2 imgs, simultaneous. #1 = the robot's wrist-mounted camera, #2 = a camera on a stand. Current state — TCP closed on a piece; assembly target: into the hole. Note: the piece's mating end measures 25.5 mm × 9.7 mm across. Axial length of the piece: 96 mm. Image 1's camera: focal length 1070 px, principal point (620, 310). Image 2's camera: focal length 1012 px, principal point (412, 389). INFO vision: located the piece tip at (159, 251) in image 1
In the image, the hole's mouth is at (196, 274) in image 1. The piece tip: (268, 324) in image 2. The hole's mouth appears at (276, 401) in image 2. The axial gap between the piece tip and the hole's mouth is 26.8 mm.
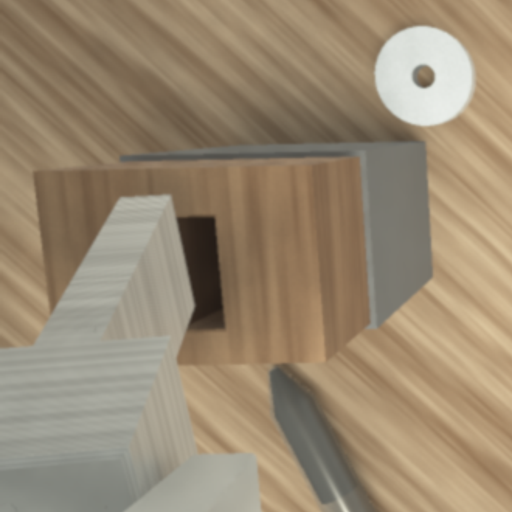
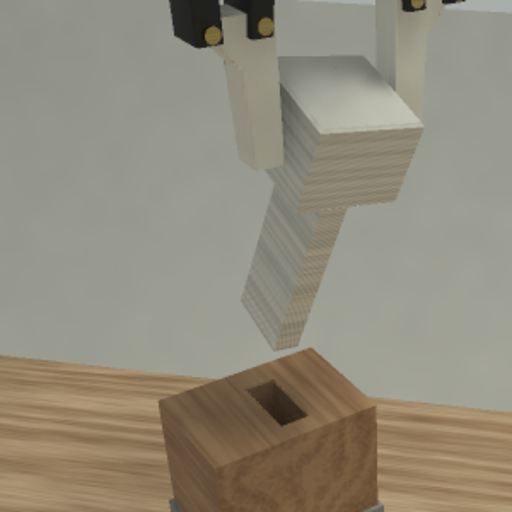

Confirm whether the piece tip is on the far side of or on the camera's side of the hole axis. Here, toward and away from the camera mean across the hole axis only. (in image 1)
camera's side
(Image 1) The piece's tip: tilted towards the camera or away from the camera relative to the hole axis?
away
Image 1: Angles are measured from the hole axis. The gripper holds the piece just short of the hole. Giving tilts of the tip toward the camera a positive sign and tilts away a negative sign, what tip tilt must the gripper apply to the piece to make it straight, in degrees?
+3.1°
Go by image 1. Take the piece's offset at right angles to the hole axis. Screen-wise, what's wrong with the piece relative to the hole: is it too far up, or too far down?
It's too far up on the screen.
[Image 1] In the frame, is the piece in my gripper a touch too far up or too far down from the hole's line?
up
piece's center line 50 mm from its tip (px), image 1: (99, 383)
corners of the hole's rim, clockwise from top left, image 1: (167, 217), (214, 216), (224, 329), (178, 330)
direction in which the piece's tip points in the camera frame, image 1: [-0.17, -0.48, 0.86]
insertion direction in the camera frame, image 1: [-0.01, -0.18, 0.98]
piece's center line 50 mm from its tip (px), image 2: (304, 214)
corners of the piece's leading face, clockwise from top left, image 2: (242, 303), (263, 299), (294, 346), (273, 351)
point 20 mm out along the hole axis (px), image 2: (272, 355)
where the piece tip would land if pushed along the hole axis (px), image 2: (273, 387)
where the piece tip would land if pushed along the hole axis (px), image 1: (207, 237)
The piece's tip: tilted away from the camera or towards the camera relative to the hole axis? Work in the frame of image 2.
away
